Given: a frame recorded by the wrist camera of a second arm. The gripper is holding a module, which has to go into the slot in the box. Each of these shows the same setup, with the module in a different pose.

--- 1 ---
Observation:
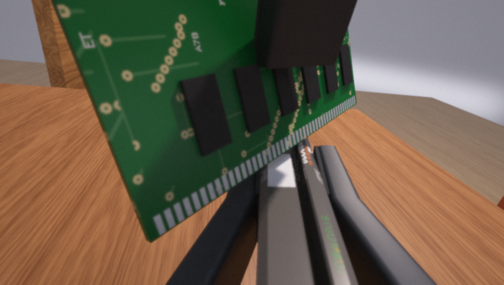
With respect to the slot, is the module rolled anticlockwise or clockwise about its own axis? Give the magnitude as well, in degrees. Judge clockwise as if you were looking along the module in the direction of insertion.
Clockwise, 37°
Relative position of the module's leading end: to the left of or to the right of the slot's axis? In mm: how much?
Right, 0.6 mm
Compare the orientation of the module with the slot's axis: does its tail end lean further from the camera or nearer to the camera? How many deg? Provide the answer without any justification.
Further, 7°
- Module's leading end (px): [296, 143]
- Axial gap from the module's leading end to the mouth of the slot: 3.1 mm

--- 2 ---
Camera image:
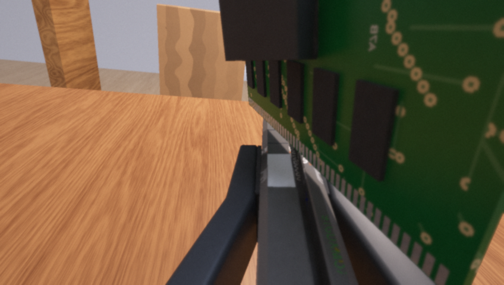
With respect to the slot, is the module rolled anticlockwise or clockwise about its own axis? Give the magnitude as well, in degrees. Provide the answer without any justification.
Anticlockwise, 20°
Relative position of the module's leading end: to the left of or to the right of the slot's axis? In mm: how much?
Right, 0.8 mm
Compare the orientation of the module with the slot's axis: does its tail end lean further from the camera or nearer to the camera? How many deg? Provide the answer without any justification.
Nearer, 1°
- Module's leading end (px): [296, 148]
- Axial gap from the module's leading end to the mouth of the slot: 2.6 mm

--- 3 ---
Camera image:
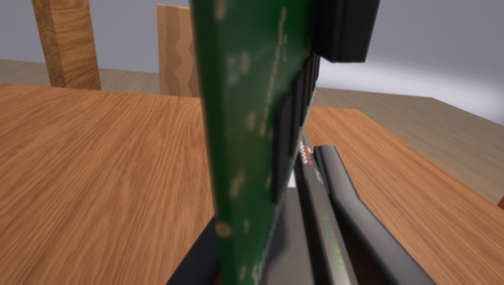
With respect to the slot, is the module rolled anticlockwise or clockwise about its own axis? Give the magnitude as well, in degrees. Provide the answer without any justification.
Clockwise, 14°
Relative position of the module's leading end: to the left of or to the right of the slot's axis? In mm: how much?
Right, 0.6 mm
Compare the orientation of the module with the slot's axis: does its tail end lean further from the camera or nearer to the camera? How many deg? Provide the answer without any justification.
Nearer, 3°
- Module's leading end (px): [295, 149]
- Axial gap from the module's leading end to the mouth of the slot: 3.8 mm
